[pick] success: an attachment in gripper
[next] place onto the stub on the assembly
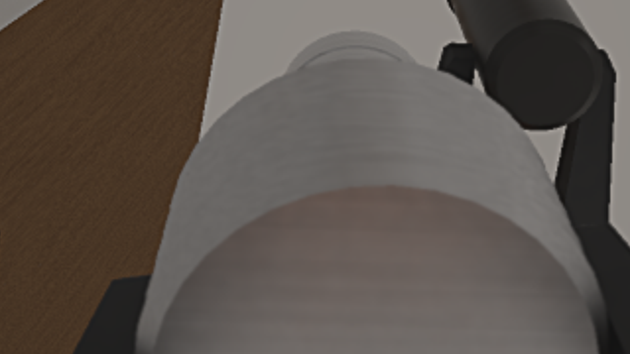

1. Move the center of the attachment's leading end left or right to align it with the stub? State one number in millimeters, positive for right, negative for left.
32

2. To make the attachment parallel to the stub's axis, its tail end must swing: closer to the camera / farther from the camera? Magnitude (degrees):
3° farther

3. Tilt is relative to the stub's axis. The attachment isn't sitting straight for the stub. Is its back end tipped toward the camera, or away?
Toward
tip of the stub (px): (545, 80)
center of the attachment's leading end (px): (353, 101)
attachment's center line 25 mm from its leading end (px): (358, 160)
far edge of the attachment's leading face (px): (375, 166)
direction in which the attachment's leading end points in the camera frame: [-0.07, -0.35, 0.94]
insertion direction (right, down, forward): [-0.08, -0.39, 0.92]
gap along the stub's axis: 2 mm
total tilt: 3°
